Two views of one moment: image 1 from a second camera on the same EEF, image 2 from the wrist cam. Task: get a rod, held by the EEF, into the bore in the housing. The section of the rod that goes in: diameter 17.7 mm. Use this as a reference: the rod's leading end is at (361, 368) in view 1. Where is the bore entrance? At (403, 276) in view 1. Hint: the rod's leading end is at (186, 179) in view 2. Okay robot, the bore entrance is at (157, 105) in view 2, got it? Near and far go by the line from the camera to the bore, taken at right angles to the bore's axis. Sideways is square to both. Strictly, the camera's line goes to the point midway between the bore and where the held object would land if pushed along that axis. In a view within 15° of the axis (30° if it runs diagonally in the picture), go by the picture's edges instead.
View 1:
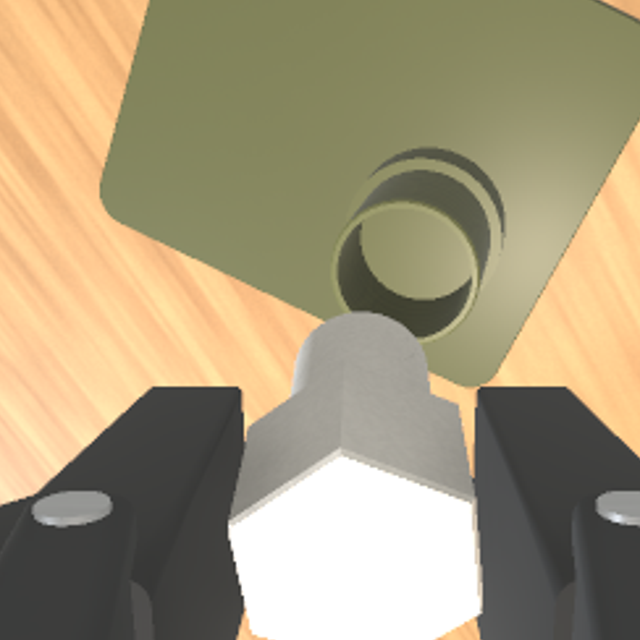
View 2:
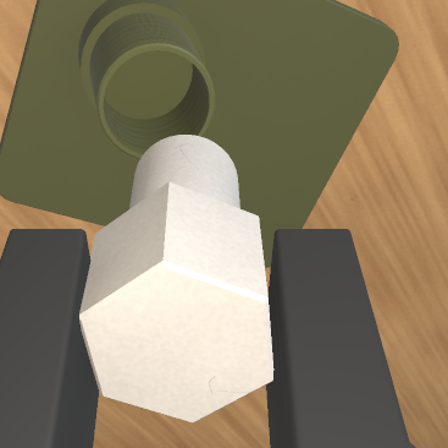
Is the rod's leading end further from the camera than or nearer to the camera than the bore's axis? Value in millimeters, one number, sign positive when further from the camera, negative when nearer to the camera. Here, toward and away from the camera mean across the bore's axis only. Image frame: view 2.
-1.1
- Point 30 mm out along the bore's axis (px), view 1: (369, 345)
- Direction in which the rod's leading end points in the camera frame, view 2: [0.00, -0.64, 0.76]
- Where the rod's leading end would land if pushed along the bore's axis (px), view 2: (157, 100)
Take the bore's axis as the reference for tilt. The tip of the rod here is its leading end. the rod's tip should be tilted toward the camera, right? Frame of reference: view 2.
yes
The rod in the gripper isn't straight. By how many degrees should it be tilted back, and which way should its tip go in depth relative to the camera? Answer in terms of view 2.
4°, tip toward the camera
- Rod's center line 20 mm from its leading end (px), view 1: (360, 440)
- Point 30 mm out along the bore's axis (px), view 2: (181, 171)
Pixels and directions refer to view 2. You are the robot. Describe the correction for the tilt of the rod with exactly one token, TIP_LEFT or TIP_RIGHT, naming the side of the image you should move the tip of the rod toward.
TIP_LEFT
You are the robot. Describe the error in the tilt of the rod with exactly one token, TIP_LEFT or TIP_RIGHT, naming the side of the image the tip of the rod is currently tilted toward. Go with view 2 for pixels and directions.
TIP_RIGHT
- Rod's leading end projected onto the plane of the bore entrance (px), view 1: (403, 282)
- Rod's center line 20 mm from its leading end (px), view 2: (183, 241)
